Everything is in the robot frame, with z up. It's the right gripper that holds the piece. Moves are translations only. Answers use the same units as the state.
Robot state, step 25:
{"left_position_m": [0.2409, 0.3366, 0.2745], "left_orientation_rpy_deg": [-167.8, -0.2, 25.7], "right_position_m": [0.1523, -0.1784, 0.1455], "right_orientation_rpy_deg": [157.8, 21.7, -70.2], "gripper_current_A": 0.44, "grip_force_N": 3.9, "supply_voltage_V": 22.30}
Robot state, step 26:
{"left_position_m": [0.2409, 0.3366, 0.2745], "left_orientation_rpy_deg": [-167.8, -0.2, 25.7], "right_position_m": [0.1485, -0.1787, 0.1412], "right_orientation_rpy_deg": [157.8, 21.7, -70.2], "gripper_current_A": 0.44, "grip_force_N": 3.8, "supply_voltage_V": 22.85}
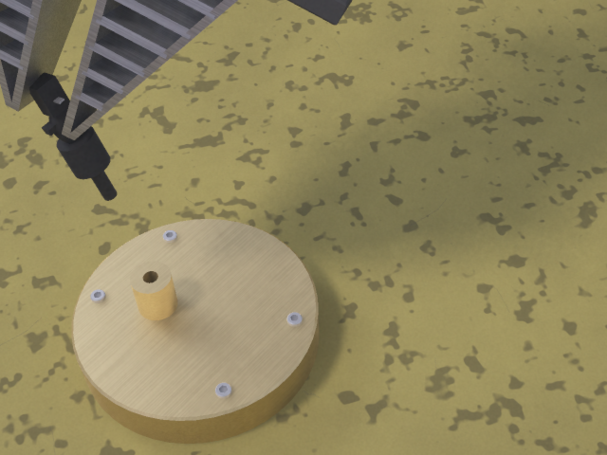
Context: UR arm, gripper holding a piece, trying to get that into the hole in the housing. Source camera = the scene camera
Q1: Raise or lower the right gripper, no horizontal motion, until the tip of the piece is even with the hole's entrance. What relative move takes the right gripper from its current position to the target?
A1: [0.0000, 0.0000, -0.0315]
